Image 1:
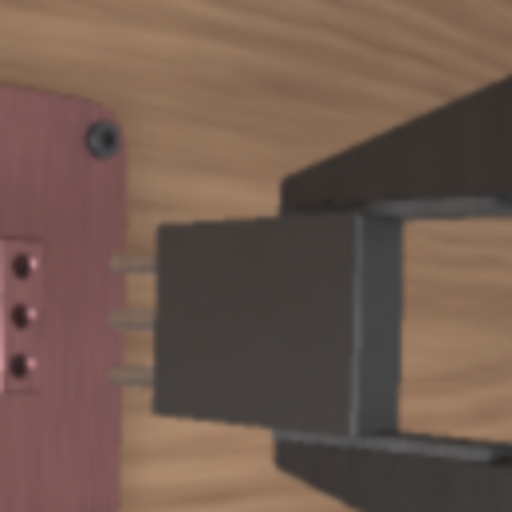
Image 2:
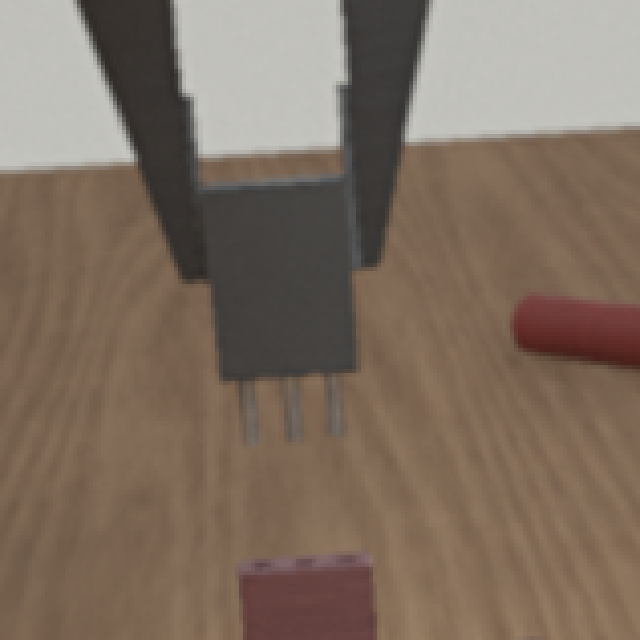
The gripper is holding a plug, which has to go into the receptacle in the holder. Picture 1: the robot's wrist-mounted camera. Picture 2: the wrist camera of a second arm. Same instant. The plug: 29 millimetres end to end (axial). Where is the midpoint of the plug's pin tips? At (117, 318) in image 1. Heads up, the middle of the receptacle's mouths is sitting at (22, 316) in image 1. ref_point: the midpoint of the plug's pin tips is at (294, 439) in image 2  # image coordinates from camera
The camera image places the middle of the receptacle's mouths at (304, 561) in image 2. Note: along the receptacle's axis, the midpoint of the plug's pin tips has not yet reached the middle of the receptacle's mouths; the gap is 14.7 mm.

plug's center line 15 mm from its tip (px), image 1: (238, 321)
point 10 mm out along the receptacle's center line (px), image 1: (85, 317)
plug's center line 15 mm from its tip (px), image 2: (283, 310)
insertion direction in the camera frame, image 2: [0.06, 0.92, 0.39]
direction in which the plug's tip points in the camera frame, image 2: [0.07, 0.92, 0.38]
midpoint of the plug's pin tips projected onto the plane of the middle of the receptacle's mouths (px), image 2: (304, 561)
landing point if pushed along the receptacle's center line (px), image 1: (21, 315)
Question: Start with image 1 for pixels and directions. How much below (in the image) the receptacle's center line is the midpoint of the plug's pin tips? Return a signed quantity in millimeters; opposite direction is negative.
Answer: 0.0
